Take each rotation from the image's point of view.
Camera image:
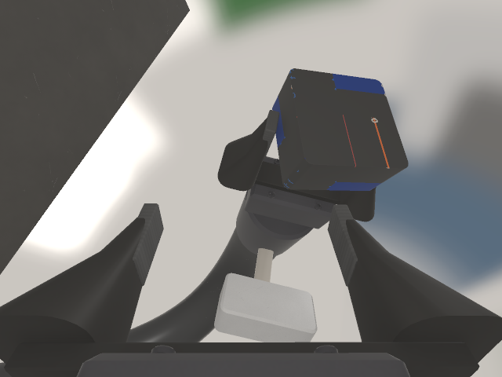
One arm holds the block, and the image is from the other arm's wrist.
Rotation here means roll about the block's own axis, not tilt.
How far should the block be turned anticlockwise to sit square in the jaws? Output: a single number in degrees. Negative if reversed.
-16
